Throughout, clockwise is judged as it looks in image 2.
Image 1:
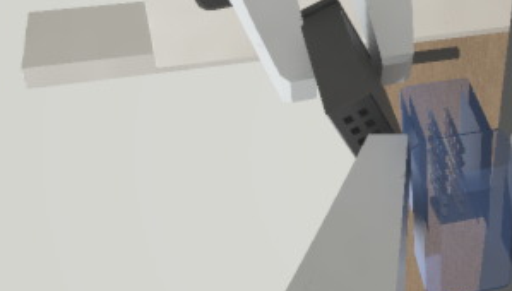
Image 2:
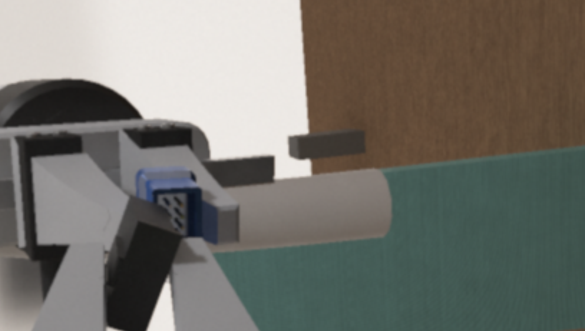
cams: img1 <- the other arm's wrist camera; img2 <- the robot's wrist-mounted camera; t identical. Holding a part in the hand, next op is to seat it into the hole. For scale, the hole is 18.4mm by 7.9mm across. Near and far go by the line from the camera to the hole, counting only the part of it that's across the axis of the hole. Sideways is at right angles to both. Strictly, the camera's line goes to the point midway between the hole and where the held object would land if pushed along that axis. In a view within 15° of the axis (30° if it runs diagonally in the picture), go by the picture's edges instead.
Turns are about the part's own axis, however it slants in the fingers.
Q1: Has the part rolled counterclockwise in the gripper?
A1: No

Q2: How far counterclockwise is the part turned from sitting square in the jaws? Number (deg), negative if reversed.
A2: -22
